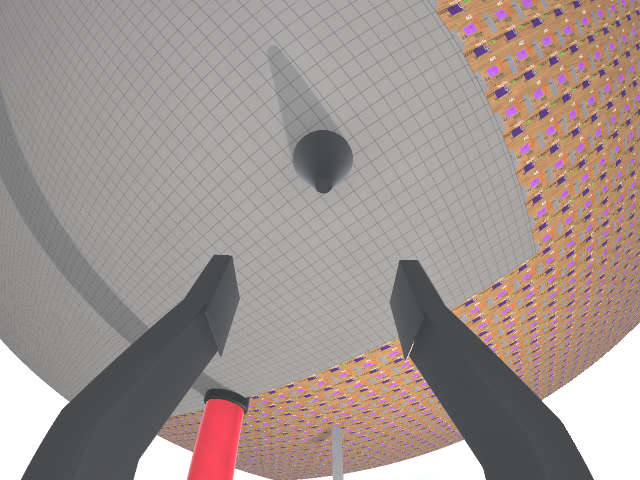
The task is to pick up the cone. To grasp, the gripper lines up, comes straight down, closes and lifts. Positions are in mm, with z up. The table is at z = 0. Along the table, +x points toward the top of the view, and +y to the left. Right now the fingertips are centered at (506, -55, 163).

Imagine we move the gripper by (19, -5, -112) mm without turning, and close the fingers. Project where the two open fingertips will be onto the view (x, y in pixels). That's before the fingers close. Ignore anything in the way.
(281, 159) and (367, 162)

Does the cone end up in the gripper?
Yes.
